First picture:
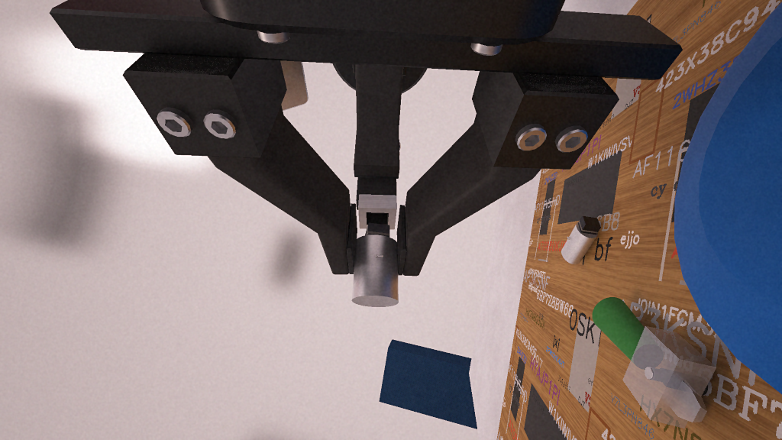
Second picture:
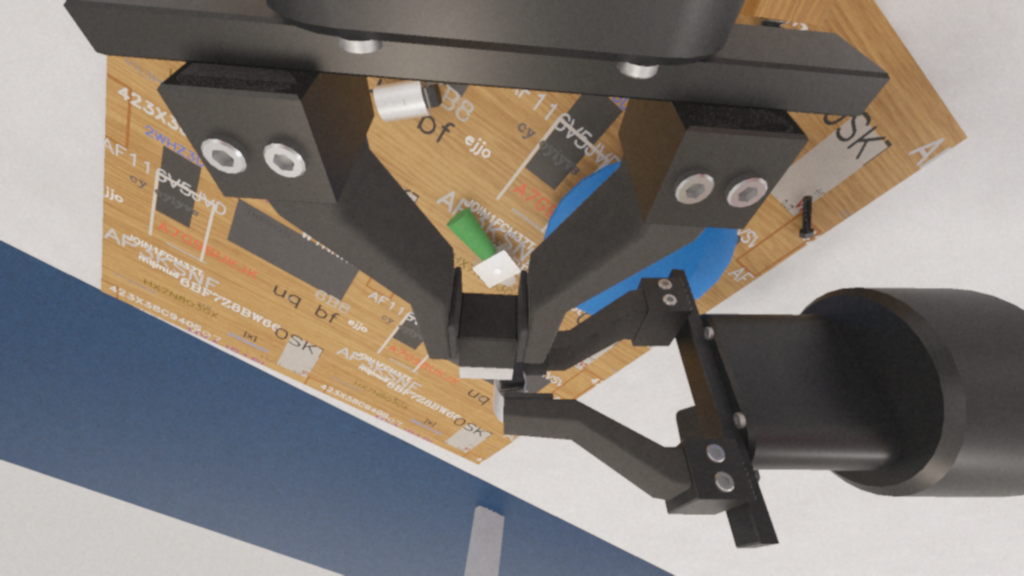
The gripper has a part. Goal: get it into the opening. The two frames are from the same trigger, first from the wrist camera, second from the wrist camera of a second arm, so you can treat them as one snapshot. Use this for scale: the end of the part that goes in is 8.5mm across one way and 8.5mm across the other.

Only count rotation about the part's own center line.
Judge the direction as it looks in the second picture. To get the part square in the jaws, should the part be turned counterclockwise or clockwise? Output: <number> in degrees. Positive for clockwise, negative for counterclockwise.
10
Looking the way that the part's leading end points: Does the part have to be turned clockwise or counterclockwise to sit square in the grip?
counterclockwise
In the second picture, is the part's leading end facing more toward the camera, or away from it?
toward
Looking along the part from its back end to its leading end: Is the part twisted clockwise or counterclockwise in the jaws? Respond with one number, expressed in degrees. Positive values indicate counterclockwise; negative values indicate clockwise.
-10
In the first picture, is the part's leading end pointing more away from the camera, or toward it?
away
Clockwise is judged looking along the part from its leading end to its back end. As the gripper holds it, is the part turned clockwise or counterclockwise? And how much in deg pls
counterclockwise, 10°
